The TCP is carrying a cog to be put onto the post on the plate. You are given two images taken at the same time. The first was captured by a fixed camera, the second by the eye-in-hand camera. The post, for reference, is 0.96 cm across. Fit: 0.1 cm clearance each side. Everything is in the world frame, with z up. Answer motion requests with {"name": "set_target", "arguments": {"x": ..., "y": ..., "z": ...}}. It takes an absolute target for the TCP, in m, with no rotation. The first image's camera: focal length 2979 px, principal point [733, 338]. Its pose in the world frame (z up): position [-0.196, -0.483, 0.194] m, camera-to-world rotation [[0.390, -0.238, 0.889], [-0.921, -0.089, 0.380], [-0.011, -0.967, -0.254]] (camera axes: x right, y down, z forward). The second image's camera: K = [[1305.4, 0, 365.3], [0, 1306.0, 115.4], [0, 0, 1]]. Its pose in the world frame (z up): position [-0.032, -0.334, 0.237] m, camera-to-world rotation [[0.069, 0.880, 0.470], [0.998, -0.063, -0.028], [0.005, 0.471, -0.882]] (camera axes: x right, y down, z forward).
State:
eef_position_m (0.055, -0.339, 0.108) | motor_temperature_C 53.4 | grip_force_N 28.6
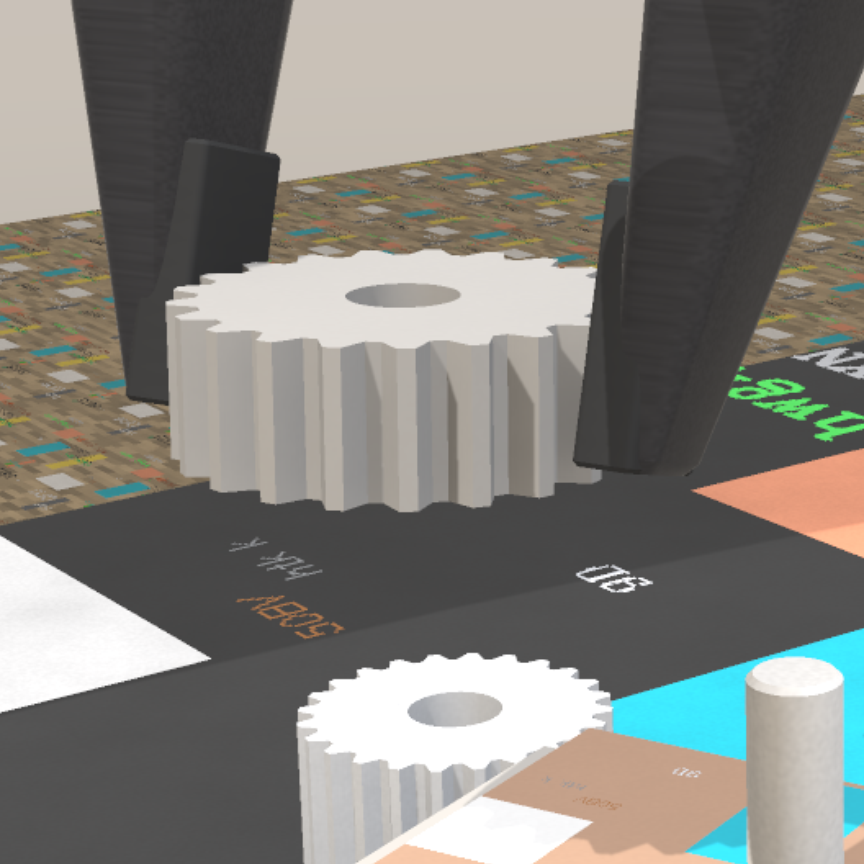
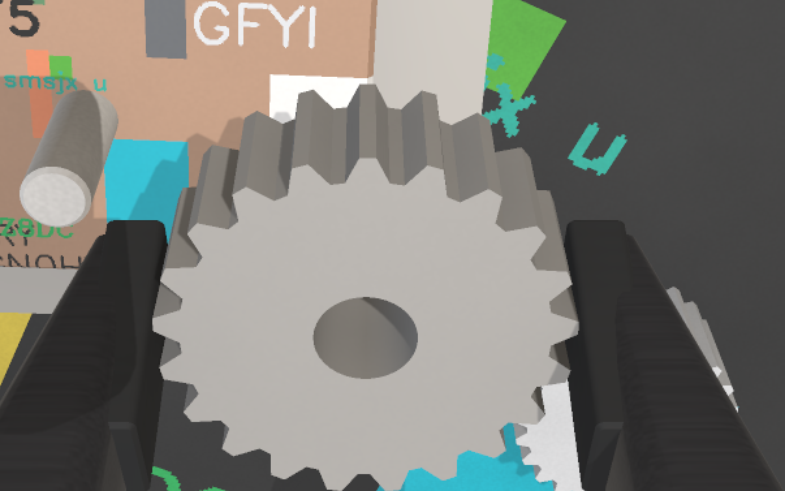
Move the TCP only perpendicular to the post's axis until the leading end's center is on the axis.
{"name": "set_target", "arguments": {"x": 0.056, "y": -0.381, "z": 0.108}}
